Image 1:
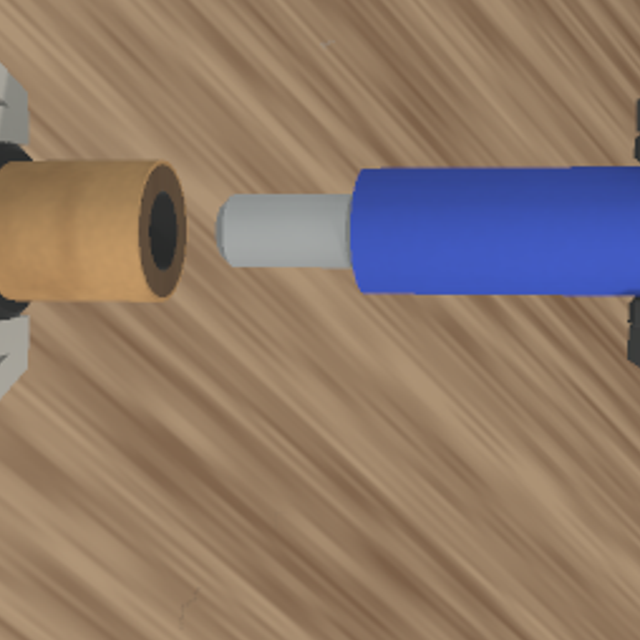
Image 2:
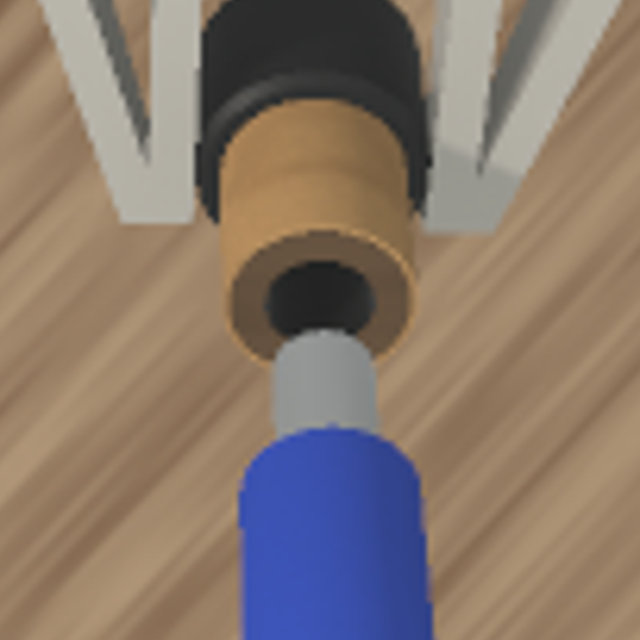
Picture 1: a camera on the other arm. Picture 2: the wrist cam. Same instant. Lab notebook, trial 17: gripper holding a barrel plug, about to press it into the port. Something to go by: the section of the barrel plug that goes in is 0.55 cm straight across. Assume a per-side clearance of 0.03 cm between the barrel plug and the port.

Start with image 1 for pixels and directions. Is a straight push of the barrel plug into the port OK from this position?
Yes. It's lined up and straight, so push it straight in.
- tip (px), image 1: [223, 230]
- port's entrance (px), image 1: [163, 230]
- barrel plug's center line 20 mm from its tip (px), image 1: [484, 231]
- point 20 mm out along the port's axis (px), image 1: [420, 231]
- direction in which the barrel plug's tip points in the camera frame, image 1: [-0.98, 0.00, 0.18]
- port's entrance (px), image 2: [320, 303]
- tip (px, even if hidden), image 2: [323, 360]
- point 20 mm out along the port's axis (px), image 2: [333, 549]
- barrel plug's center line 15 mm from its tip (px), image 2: [333, 548]
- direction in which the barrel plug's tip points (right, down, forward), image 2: [-0.04, -0.69, 0.72]
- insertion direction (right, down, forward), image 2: [-0.04, -0.69, 0.72]
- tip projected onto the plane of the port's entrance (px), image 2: [320, 306]
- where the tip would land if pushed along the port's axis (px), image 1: [164, 230]
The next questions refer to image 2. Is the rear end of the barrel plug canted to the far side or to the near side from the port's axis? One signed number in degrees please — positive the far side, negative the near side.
0
